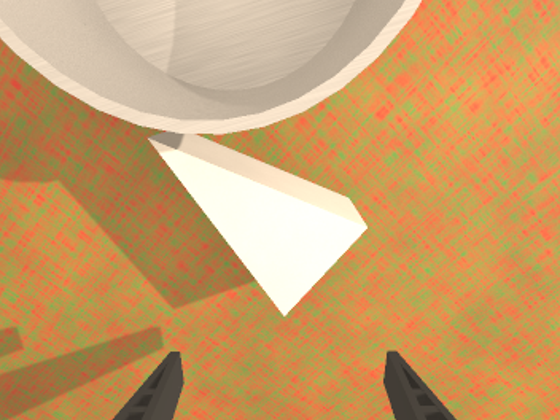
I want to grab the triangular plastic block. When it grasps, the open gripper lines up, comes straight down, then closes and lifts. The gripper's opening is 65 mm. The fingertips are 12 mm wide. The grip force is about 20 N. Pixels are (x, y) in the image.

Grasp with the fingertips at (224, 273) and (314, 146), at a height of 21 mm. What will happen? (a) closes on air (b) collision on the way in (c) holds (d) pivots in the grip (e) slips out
c
